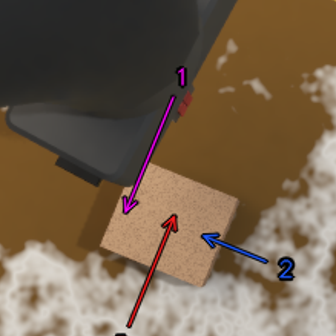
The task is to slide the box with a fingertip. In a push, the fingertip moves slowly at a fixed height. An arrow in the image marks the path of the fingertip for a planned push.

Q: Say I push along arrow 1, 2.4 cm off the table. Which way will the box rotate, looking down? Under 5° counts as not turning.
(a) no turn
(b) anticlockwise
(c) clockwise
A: b
